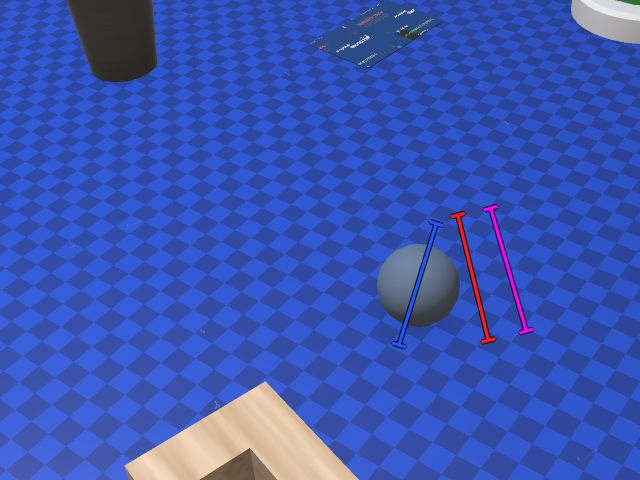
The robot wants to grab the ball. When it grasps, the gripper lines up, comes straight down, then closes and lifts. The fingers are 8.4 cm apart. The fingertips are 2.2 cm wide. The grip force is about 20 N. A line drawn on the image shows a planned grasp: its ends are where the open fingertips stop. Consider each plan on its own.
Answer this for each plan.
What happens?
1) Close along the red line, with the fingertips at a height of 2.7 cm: It slips out as the fingers close.
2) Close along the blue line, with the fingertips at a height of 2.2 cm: It's held firmly, and lifts cleanly.
